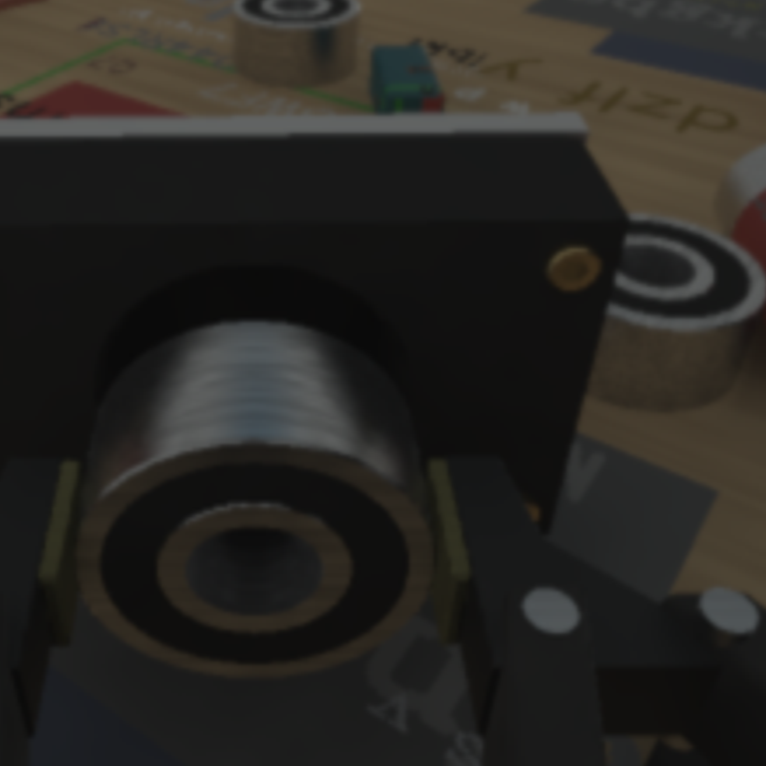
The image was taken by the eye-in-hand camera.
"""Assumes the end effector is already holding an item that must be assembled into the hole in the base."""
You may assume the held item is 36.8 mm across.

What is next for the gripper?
It's lined up and straight, so guide it straight in.
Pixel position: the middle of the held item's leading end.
x=253, y=449
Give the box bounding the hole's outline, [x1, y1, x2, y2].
[102, 271, 403, 499]
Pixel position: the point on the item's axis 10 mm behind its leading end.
x=253, y=514
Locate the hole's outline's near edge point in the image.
x=251, y=270
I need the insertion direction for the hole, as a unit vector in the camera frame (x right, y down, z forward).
[0.01, -0.60, 0.80]
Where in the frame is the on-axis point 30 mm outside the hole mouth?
x=254, y=596
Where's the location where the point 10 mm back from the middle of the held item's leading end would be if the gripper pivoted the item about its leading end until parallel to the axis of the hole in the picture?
x=253, y=514
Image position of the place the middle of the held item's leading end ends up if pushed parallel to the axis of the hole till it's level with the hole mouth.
x=252, y=395
